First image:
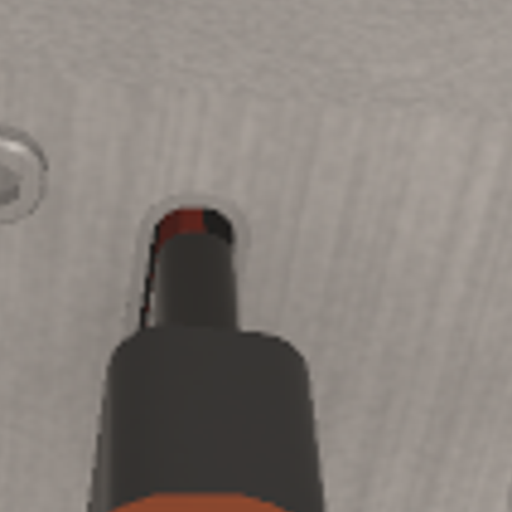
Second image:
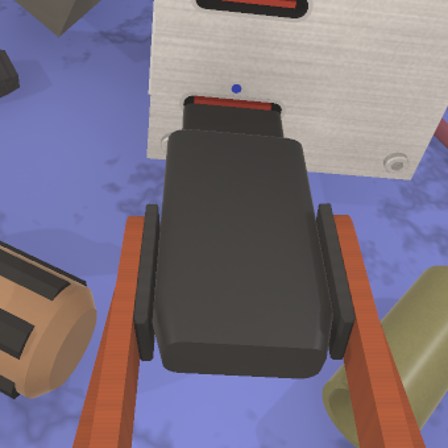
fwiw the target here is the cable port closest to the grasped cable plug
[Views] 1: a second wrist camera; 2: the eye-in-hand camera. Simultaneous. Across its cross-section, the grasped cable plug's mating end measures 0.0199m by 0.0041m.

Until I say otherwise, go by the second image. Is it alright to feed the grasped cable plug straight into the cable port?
Yes. It's lined up and straight, so slide it straight in.
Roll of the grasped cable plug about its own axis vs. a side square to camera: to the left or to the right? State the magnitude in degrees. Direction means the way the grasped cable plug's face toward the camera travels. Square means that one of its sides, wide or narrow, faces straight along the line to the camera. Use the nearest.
10° right
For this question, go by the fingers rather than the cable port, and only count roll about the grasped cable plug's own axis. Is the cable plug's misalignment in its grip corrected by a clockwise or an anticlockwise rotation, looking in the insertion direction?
Anticlockwise
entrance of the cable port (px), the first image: (174, 356)
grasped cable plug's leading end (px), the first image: (175, 376)
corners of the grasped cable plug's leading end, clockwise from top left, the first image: (161, 226), (239, 233), (188, 510), (118, 505)
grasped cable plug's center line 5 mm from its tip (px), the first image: (178, 436)
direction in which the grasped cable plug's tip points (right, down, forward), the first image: [0.00, -0.64, 0.77]
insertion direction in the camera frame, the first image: [-0.01, -0.64, 0.77]
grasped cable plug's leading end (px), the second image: (232, 113)
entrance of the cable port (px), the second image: (232, 107)
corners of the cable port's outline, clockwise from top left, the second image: (184, 94), (283, 103), (278, 120), (182, 111)
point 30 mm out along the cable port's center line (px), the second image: (238, 221)
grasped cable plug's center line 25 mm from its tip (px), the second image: (236, 208)
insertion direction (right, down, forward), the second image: [-0.01, -0.64, 0.76]
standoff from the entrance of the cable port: 2 mm
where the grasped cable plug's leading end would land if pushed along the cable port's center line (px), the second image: (232, 107)
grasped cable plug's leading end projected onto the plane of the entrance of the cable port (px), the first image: (174, 353)
